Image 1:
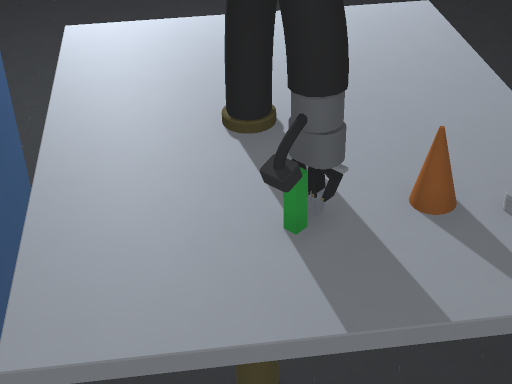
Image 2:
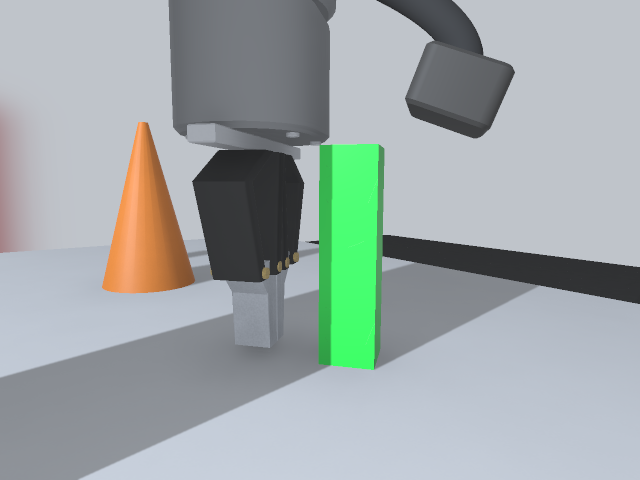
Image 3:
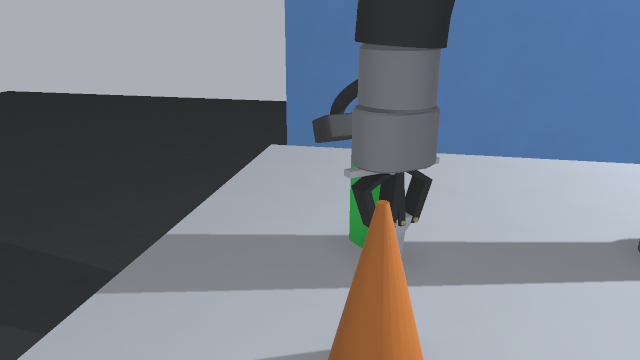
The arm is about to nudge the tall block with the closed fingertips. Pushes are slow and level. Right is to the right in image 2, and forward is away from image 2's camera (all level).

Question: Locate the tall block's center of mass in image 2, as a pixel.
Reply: (352, 254)

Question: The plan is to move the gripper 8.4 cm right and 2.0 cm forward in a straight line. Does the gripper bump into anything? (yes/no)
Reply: yes
